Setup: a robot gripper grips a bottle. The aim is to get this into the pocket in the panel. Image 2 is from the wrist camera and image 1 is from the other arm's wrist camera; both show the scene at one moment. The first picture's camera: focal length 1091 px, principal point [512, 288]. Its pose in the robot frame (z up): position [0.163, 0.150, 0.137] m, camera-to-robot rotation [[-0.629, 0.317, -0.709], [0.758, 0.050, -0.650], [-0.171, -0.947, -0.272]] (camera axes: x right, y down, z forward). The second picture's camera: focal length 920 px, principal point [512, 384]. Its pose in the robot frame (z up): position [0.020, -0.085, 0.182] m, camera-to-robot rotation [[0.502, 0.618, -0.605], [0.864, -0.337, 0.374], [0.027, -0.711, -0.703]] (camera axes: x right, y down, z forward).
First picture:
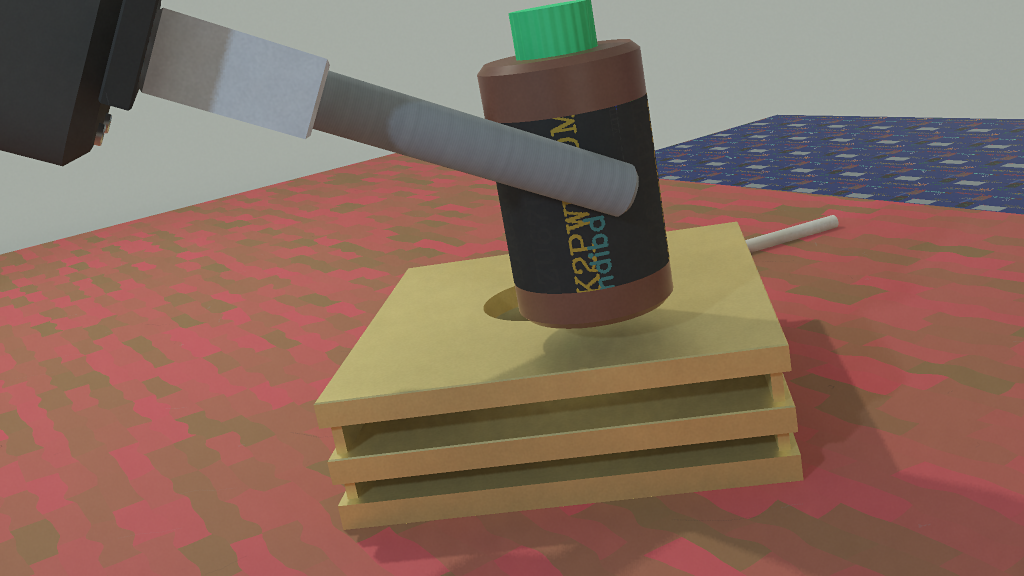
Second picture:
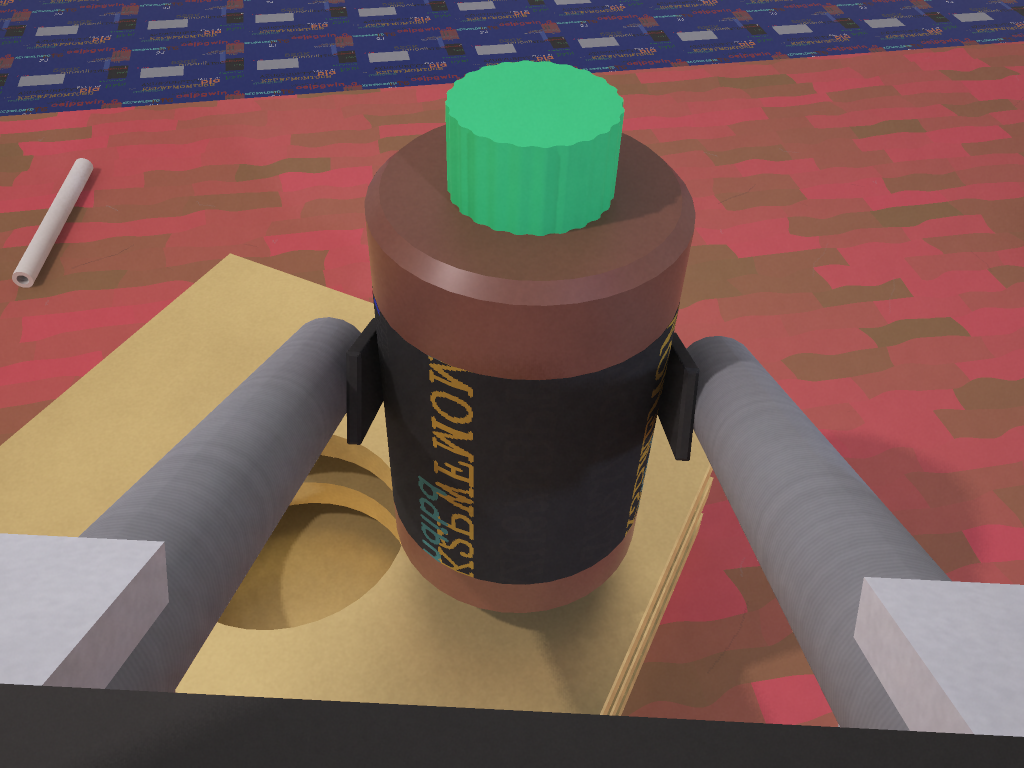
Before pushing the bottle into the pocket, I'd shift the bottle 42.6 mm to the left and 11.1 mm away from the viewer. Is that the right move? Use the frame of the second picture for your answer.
Yes. It's already straight, so go ahead.
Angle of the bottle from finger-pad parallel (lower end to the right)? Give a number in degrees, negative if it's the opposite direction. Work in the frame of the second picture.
0
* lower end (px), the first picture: [596, 304]
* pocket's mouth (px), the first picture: [555, 295]
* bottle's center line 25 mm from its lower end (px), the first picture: [583, 217]
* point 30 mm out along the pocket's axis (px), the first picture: [539, 204]
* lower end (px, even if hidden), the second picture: [514, 515]
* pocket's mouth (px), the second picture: [284, 521]
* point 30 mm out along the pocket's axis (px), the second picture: [258, 413]
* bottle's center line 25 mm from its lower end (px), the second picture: [519, 421]
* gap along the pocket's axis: 8.3 mm
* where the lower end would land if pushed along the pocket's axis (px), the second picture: [513, 541]
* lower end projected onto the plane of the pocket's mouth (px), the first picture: [601, 332]
